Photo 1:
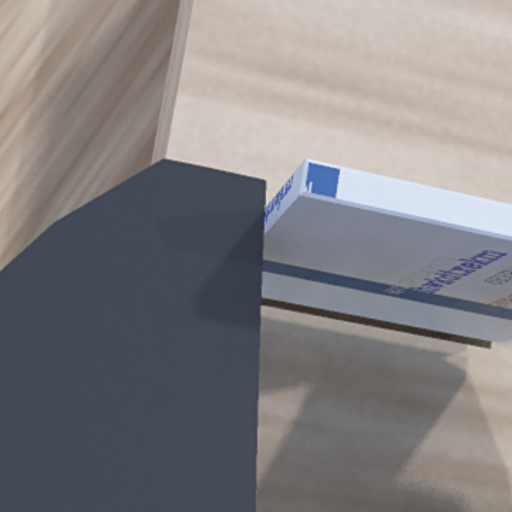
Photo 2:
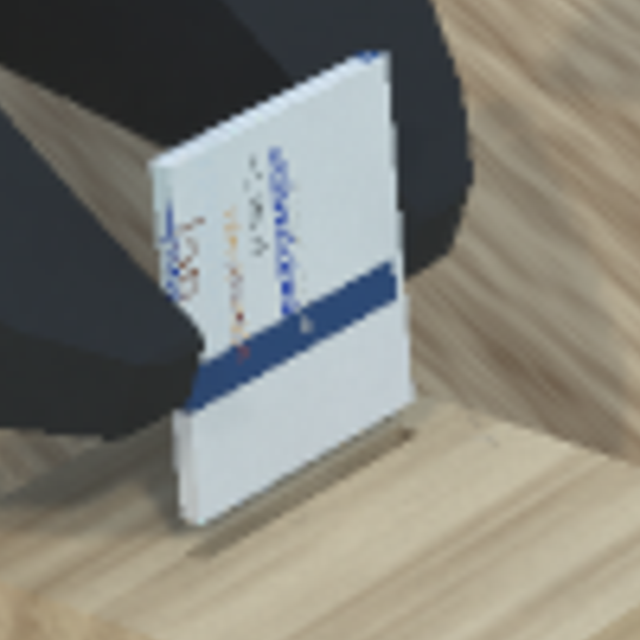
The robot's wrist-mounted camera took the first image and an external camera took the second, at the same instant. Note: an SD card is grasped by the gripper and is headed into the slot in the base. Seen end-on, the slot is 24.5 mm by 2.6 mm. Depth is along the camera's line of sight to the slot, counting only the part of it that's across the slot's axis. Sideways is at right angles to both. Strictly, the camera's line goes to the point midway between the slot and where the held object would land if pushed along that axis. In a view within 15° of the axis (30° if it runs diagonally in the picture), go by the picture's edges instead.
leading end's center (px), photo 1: [364, 304]
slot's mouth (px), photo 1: [355, 307]
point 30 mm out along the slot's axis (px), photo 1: [480, 235]
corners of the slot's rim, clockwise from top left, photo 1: [212, 264], [494, 319], [490, 349], [207, 295]
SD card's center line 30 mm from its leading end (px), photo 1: [494, 227]
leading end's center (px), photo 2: [299, 460]
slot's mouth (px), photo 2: [303, 492]
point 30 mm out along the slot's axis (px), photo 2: [275, 162]
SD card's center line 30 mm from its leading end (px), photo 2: [272, 128]
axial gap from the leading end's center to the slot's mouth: 2.9 mm
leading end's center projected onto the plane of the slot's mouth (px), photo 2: [302, 491]
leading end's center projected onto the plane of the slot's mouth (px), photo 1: [355, 309]
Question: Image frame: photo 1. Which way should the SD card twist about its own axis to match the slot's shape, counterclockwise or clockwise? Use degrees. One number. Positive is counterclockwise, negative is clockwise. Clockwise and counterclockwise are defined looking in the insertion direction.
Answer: 0
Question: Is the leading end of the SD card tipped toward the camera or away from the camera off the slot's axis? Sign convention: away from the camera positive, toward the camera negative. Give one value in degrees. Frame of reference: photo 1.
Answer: 0
